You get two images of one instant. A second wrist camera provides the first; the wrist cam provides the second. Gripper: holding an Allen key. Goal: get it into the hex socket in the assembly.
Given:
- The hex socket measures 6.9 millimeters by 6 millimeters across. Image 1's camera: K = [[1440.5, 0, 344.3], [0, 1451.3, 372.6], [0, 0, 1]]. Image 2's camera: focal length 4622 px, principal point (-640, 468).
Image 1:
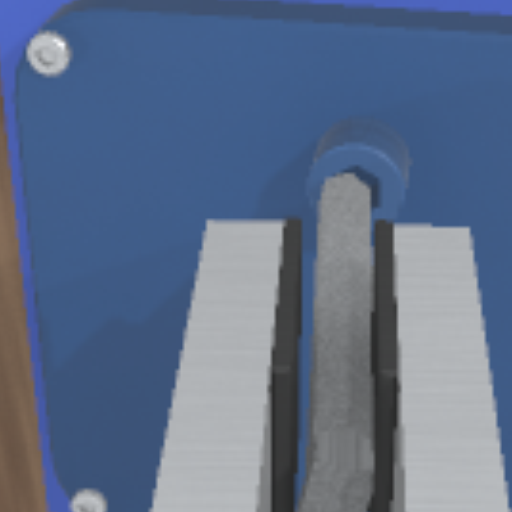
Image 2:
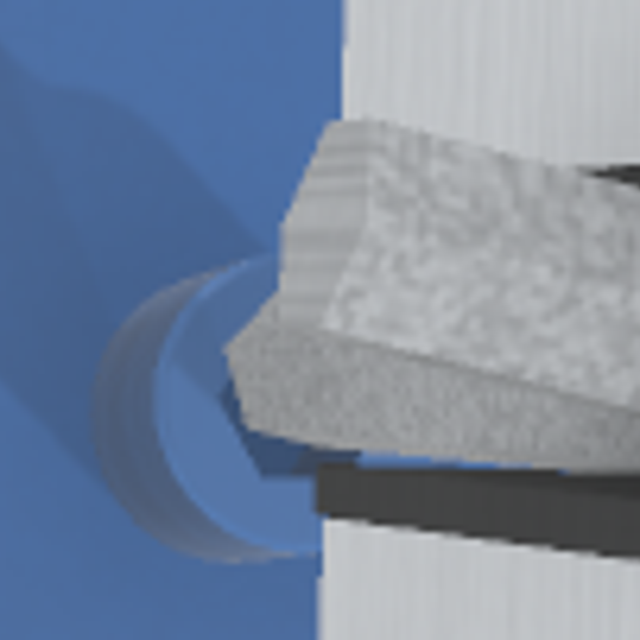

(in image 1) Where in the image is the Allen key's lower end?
(344, 195)

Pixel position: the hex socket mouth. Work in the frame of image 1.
(355, 191)

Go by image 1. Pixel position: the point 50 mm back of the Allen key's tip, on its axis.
(340, 439)

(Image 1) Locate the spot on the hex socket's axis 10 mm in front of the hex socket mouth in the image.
(346, 229)

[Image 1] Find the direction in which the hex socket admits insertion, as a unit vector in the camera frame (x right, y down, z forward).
[0.11, -0.53, 0.84]

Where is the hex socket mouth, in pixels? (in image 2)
(304, 400)

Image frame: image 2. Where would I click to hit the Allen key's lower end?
(299, 367)

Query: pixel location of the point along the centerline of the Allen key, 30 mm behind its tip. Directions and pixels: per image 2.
(614, 382)

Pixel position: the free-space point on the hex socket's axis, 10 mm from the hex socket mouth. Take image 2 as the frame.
(397, 379)

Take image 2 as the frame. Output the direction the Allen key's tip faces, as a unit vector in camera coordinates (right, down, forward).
[-0.14, -0.04, 0.99]

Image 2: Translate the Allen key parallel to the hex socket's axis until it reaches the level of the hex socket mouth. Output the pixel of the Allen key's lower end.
(295, 368)

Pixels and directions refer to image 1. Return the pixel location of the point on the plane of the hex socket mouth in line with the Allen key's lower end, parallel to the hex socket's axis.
(345, 193)

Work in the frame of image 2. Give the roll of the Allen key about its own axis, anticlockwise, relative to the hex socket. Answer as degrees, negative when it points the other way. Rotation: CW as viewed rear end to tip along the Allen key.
-12

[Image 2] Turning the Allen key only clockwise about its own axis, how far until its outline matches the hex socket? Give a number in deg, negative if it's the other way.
-12

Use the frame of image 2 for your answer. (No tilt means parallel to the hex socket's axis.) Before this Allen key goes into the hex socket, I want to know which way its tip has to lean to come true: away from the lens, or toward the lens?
Toward the lens

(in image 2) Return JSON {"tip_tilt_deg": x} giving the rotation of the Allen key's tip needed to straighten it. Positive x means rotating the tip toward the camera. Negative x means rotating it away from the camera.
{"tip_tilt_deg": 2}

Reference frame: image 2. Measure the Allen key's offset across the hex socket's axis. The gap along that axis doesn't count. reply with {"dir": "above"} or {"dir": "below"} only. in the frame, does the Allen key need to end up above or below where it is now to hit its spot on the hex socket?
{"dir": "below"}

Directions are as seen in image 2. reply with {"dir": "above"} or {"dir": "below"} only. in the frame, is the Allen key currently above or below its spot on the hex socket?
{"dir": "above"}

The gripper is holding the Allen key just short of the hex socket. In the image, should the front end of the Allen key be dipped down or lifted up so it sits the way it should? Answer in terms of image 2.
down

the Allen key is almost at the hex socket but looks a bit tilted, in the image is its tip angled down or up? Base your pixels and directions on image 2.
its tip is angled up.
